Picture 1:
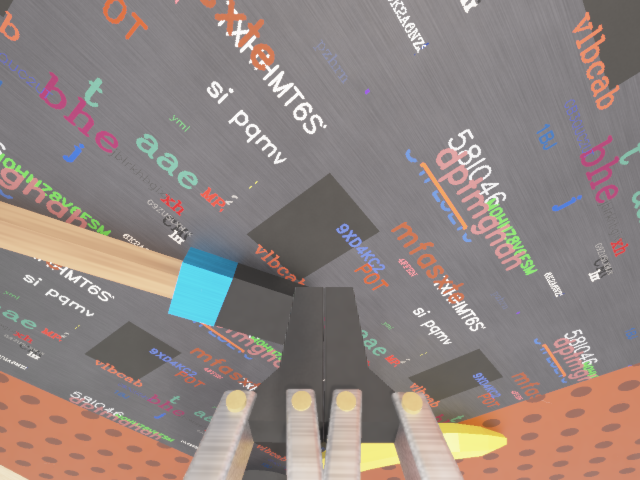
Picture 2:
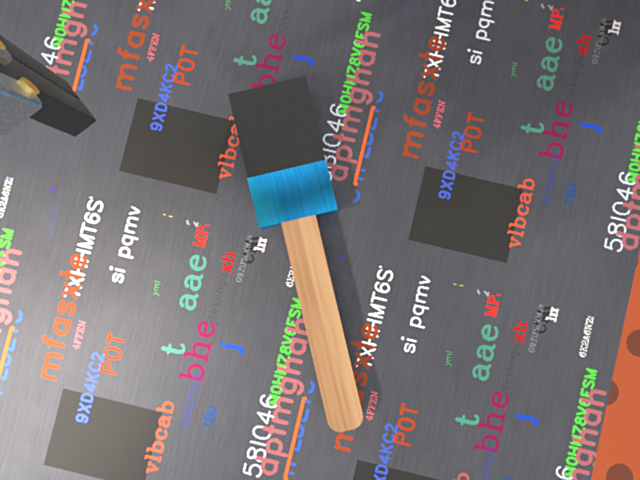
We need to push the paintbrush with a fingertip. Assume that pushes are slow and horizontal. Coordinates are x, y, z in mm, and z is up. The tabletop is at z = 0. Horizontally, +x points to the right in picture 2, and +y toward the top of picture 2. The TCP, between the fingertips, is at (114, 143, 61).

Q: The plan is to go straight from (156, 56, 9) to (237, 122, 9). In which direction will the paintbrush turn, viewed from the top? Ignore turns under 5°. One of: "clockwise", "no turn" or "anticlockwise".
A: anticlockwise
